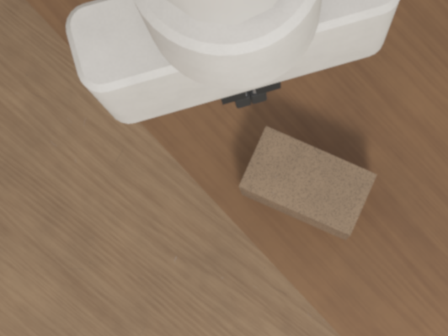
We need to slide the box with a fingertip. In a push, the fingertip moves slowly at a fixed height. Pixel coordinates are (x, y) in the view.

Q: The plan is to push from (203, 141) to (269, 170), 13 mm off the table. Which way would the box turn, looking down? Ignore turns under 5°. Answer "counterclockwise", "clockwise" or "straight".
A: straight
